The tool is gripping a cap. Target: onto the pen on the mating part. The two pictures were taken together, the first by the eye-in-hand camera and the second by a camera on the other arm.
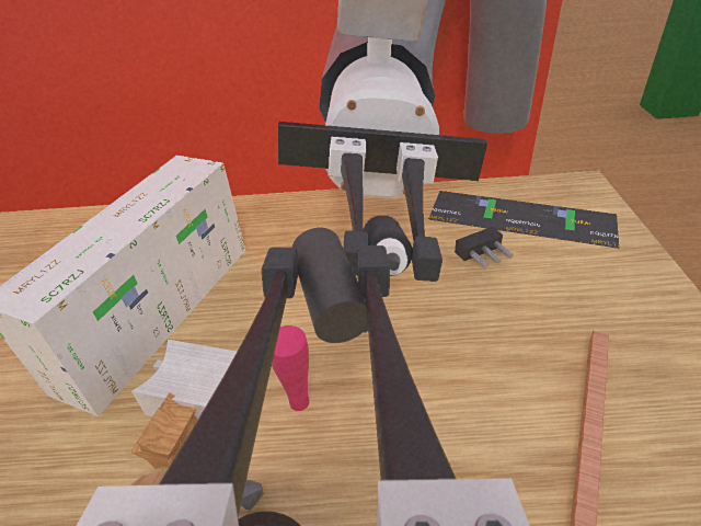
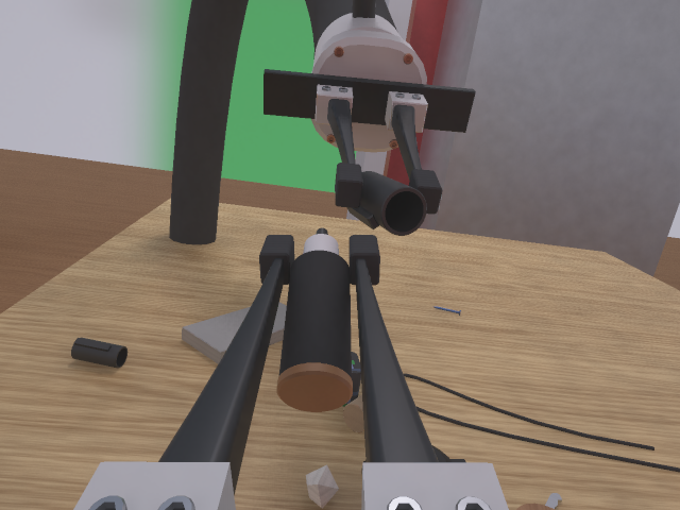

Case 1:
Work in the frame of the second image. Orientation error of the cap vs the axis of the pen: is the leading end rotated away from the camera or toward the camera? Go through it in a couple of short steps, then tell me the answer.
Leading end at (404, 211)
30 mm back along its center line: (370, 193)
If it were straight, that would be at (396, 159)
The difference has a component of 26.5 px away from the camera
At about 2.33 px/mm, that's 26.5 / 2.33 = 11.4 mm
Its tail end leans asin(11.4 / 30) = 22° that way, so its leading end points toward the camera
So: toward
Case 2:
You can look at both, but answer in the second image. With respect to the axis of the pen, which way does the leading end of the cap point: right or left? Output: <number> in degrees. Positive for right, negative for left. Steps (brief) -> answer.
Leading end at (404, 211)
30 mm back along its center line: (370, 193)
If it were straight, that would be at (396, 159)
The difference has a component of 27.1 px left
At about 2.8 px/mm, that's 27.1 / 2.8 = 9.7 mm
Its tail end leans asin(9.7 / 30) = 19° that way, so its leading end points right
So: 19
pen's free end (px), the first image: (394, 265)
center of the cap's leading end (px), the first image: (315, 247)
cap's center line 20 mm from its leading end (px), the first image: (331, 290)
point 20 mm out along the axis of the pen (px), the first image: (400, 283)
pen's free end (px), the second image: (322, 232)
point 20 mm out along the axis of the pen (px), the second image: (323, 193)
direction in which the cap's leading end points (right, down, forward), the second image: [0.29, 0.30, -0.91]
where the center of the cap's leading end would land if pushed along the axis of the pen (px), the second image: (405, 219)
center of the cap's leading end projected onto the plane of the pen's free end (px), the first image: (316, 244)
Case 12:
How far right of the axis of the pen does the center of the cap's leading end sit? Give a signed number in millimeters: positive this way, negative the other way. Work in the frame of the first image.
-24.9
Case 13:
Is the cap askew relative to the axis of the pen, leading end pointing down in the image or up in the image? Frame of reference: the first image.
up
